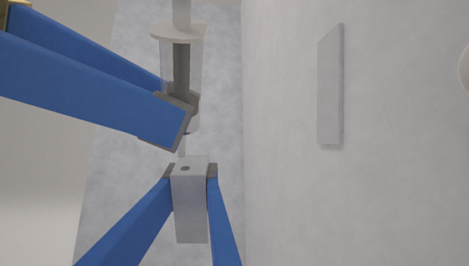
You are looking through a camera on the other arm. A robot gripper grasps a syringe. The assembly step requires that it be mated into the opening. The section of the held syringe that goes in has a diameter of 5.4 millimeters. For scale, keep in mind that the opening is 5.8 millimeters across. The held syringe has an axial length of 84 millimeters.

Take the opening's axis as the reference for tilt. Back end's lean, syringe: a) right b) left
a

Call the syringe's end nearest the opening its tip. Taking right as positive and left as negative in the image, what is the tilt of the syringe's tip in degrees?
-3.7°

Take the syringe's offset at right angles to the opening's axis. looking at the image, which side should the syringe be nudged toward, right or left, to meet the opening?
right

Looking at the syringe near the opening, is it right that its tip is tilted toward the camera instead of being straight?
No

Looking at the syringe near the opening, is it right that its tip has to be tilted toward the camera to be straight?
Yes
